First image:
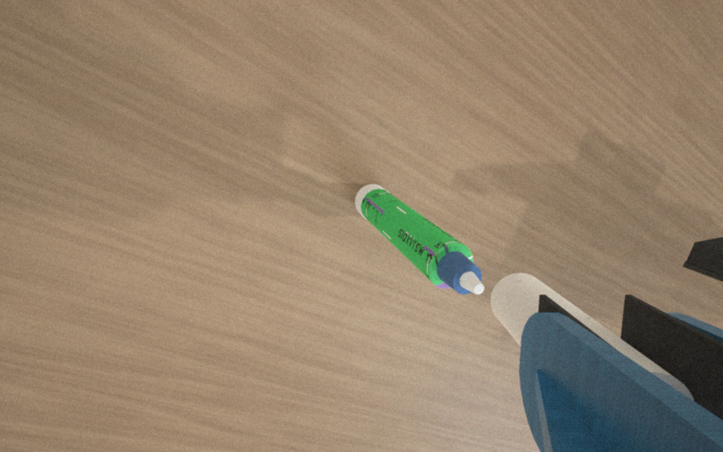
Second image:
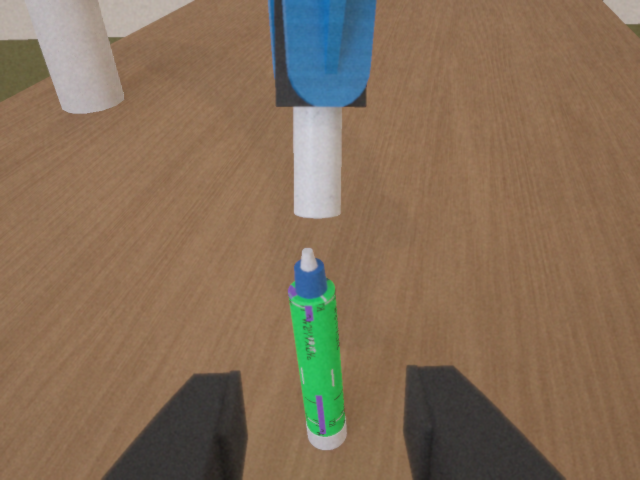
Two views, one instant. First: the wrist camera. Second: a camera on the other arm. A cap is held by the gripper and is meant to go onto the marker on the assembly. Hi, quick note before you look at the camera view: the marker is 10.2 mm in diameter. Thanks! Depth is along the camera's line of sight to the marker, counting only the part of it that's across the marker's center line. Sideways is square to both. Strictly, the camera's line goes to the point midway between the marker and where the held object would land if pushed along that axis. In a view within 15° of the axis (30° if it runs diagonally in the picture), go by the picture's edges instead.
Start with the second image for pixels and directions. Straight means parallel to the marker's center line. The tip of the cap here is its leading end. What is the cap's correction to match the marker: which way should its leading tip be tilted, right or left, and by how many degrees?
Right, 6 degrees
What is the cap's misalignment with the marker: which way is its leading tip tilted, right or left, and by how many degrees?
Left, 6 degrees
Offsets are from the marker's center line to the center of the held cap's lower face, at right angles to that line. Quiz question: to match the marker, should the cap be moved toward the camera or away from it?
Away from it
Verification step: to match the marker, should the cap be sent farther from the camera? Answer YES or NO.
YES
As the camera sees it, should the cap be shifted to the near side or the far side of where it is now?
the far side
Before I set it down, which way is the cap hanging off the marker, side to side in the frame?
Right
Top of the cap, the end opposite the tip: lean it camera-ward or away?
Camera-ward
